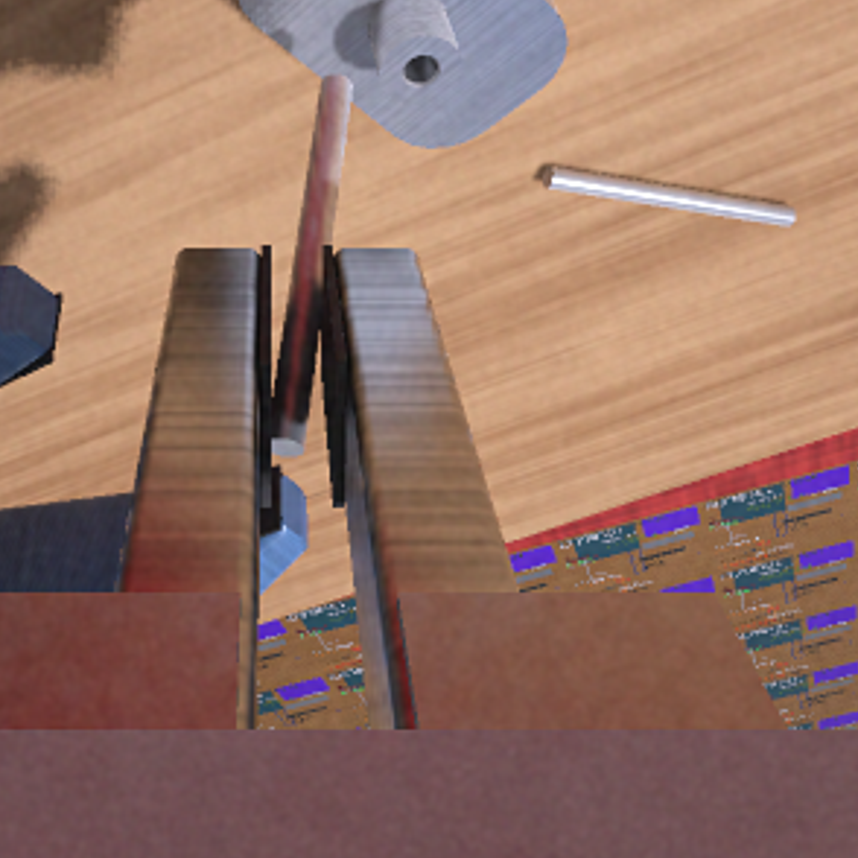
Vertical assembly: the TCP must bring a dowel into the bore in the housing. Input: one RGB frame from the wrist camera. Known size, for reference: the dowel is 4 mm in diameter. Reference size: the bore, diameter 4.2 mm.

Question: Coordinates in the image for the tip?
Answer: x=336, y=85
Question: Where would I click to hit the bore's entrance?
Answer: x=421, y=71
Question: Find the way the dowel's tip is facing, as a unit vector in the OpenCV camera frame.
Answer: [0.14, -0.80, 0.58]
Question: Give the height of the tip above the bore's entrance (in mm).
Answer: 2 mm
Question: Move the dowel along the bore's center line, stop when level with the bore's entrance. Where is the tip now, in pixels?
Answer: x=334, y=74
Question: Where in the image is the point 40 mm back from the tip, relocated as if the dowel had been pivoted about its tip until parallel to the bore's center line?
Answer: x=387, y=325
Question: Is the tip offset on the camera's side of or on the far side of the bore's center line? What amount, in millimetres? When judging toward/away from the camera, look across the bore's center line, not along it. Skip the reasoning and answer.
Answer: camera's side, 3 mm
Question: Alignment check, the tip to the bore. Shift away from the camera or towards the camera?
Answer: away
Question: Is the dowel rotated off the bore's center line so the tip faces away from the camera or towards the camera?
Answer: towards
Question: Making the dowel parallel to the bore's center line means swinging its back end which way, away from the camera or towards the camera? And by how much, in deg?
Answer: towards, 7°
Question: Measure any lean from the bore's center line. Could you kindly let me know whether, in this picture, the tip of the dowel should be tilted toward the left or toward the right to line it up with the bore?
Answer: The tip should be tilted toward the left.
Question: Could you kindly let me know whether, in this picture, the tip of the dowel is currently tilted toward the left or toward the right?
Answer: The tip is tilted toward the right.
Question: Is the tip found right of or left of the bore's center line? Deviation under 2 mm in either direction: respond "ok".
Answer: left
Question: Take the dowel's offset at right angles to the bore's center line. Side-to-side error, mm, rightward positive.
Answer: -11 mm
